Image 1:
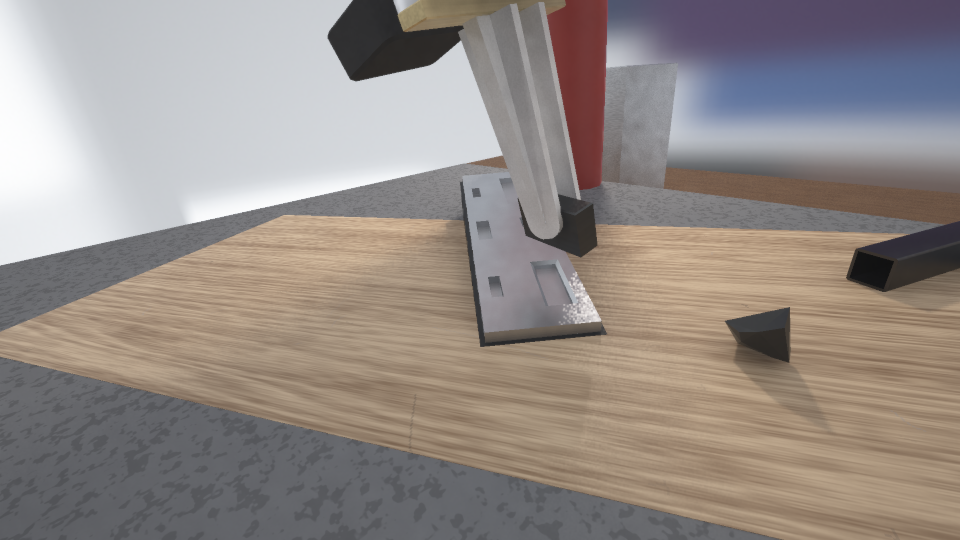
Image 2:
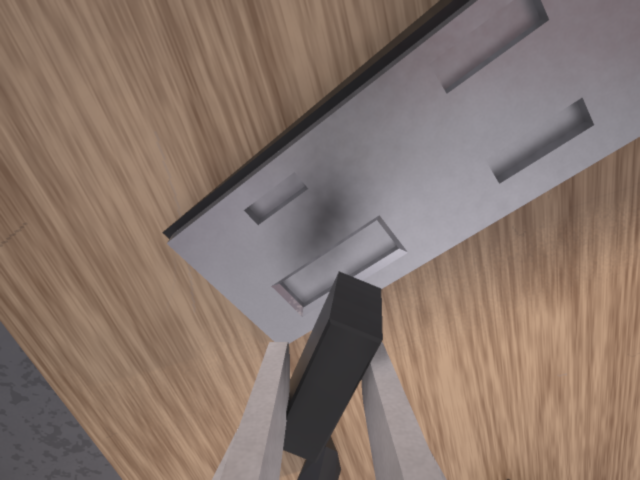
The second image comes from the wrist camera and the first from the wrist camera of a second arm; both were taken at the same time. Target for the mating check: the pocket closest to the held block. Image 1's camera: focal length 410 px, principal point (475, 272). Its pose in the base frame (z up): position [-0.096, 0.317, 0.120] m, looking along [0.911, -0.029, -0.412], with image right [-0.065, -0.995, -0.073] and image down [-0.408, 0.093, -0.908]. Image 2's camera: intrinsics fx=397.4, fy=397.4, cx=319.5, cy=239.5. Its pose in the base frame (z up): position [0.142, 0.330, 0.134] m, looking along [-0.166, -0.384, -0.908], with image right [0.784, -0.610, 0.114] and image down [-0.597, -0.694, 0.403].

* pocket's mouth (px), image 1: (552, 280)
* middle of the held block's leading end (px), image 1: (559, 241)
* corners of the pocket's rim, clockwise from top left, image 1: (533, 263), (555, 261), (573, 301), (548, 303)
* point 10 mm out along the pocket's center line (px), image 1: (552, 266)
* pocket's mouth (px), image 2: (338, 269)
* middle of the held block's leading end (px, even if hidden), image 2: (332, 336)
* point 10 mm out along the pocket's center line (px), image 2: (339, 286)
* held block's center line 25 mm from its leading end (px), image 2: (321, 398)
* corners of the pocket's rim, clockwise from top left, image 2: (279, 287), (377, 222), (400, 251), (303, 311)
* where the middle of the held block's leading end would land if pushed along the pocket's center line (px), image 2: (330, 280)
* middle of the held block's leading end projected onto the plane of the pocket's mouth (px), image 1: (557, 285)
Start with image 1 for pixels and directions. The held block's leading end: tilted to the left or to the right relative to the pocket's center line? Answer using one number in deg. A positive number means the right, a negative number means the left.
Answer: 11
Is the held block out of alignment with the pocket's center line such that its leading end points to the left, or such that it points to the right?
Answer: right
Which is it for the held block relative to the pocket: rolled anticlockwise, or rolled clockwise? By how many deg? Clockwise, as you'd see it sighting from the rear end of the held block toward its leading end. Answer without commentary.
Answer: anticlockwise, 32°
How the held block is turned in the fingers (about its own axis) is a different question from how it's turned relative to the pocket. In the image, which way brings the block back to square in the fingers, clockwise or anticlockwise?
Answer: anticlockwise
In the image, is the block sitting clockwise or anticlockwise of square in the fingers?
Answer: clockwise
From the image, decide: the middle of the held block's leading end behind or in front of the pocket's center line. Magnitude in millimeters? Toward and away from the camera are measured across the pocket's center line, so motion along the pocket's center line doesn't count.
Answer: in front, 4.0 mm
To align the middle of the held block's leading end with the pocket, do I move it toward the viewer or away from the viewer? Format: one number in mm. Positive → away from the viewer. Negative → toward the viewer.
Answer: 4.0
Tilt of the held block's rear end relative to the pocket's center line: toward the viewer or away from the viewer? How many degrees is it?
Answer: toward, 4°
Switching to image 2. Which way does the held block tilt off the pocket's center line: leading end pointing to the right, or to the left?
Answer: right
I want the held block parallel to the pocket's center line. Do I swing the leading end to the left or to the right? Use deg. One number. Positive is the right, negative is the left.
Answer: -7
